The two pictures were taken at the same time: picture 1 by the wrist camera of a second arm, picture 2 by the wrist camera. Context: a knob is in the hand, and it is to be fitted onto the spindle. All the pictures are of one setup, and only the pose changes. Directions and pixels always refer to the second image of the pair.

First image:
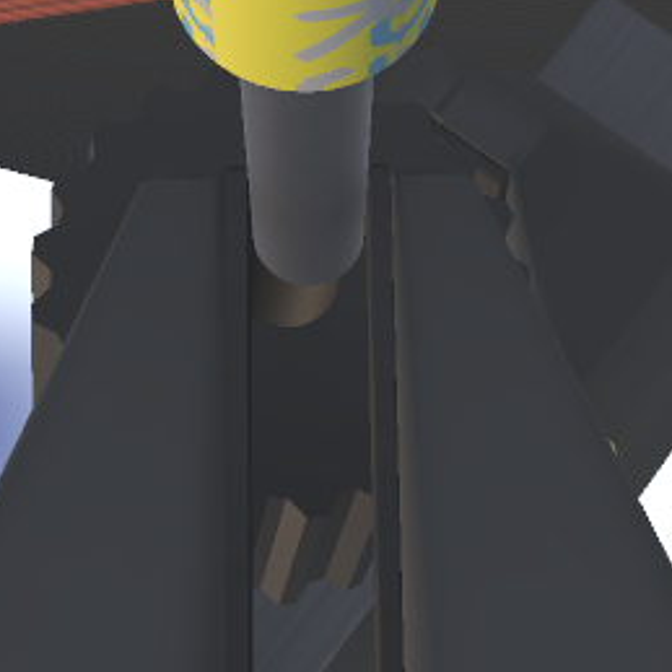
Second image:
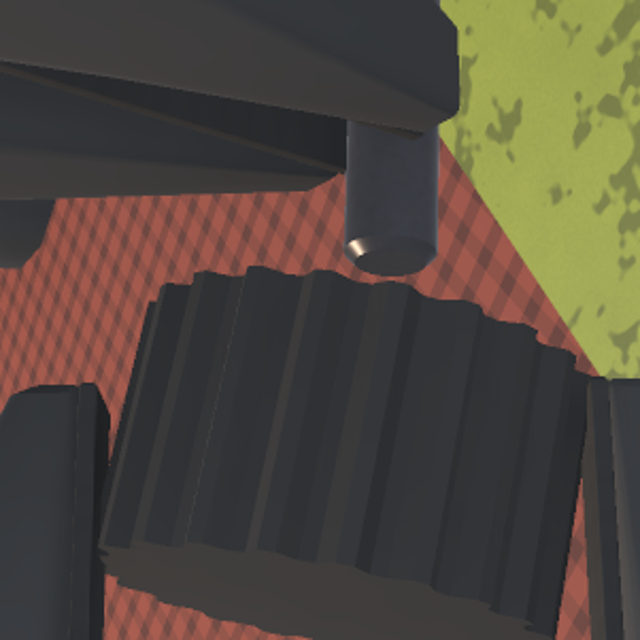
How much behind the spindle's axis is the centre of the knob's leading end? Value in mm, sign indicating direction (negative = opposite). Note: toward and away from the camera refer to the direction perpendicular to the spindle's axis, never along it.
1.1

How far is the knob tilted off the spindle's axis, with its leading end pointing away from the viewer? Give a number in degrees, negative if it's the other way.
-1
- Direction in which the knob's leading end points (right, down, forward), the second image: [0.18, -0.94, 0.31]

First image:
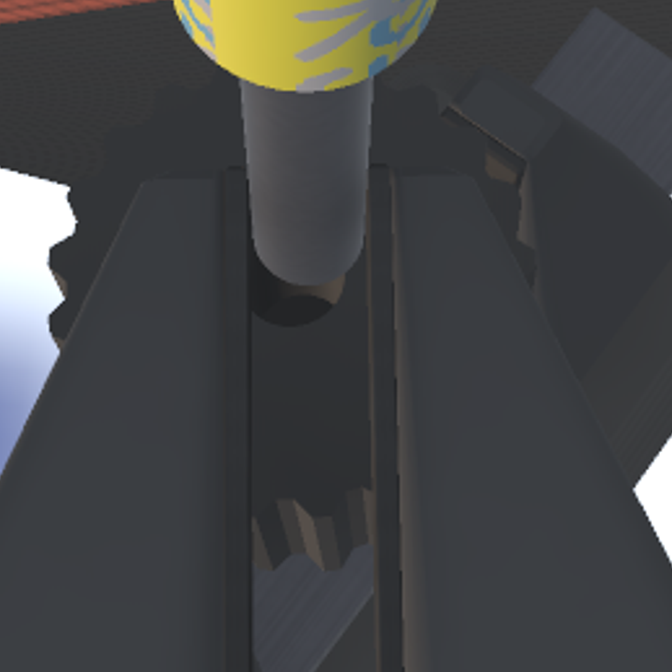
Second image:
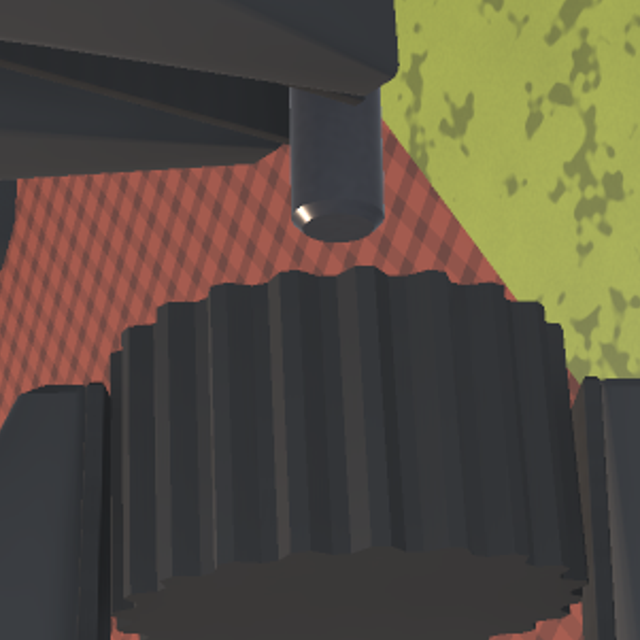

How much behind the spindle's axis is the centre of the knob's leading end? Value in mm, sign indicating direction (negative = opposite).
1.3

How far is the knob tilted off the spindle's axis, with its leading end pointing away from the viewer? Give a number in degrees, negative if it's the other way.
2
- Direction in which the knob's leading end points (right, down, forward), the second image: [-0.07, -0.93, 0.36]

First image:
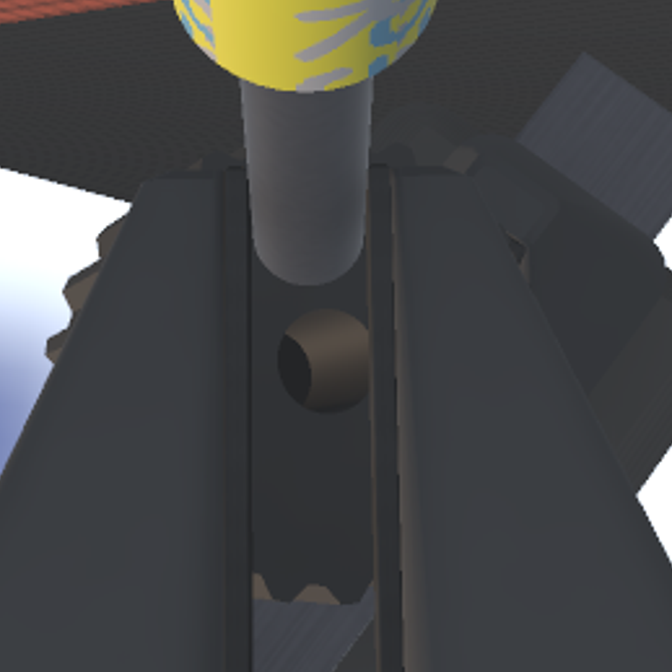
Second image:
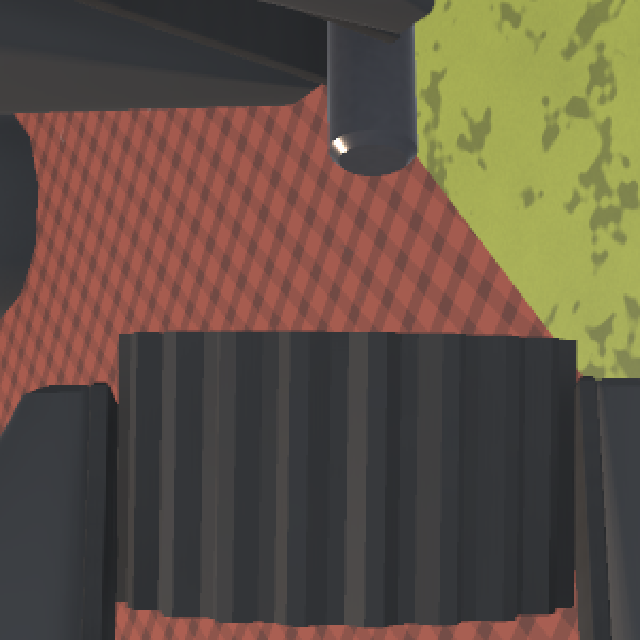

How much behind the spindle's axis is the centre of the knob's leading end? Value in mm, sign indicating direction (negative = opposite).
-2.9

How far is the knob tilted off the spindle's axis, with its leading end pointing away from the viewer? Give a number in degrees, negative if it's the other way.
-20
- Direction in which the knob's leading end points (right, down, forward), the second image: [0.01, -1.00, 0.01]
